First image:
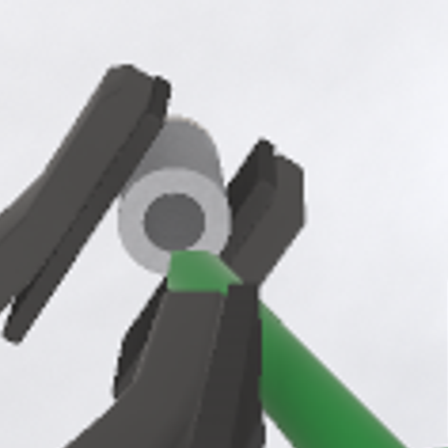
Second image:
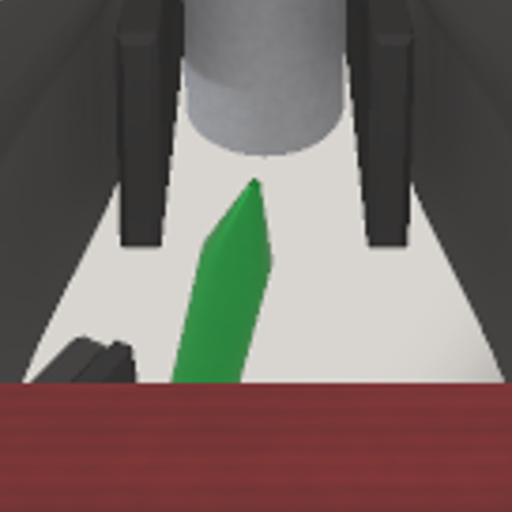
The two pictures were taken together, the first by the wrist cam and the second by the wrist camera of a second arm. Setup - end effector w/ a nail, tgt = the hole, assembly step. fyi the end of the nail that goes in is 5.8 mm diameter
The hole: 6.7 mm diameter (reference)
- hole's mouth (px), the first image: [174, 222]
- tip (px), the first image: [174, 254]
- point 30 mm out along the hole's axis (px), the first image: [179, 321]
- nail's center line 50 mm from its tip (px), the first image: [343, 443]
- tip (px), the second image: [255, 183]
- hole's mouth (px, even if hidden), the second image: [264, 101]
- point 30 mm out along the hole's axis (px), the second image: [263, 390]
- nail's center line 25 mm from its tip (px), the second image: [206, 377]
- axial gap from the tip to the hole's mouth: 7 mm
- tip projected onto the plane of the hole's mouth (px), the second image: [255, 112]
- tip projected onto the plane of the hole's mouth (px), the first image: [173, 235]

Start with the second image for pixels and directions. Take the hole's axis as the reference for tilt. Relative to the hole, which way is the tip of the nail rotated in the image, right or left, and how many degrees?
Right, 10 degrees

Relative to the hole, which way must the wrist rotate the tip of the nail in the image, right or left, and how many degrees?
Left, 10 degrees

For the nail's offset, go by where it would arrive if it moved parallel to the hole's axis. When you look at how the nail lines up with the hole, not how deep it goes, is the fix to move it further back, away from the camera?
Yes

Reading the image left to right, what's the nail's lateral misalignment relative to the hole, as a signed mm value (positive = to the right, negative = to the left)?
-1 mm

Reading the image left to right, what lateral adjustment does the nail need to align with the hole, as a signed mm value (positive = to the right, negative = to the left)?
+1 mm

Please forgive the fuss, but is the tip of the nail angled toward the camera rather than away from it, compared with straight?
Yes

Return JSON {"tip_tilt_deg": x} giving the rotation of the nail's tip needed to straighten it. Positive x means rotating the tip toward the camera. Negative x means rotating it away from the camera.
{"tip_tilt_deg": -8}

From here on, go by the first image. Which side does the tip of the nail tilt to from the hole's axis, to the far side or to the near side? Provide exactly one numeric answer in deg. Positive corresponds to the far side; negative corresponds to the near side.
1

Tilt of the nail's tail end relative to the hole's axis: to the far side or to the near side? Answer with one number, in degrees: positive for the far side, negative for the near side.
-1
